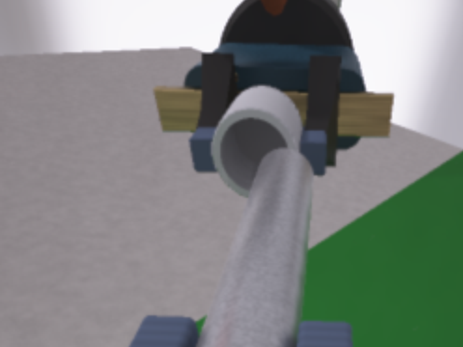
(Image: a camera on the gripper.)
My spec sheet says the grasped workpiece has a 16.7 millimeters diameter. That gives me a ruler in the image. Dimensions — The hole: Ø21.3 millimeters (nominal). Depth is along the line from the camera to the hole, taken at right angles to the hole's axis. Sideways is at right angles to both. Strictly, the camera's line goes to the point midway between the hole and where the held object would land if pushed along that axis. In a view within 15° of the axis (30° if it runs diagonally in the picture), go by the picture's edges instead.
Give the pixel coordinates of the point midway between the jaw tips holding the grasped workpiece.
(250, 341)
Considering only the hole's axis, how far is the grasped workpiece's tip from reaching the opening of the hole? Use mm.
8.1 mm
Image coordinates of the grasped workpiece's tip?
(285, 178)
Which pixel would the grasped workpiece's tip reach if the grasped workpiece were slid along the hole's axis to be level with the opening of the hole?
(287, 168)
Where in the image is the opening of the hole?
(255, 157)
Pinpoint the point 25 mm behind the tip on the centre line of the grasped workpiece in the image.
(277, 216)
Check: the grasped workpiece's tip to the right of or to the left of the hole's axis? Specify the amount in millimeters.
right, 10.3 mm
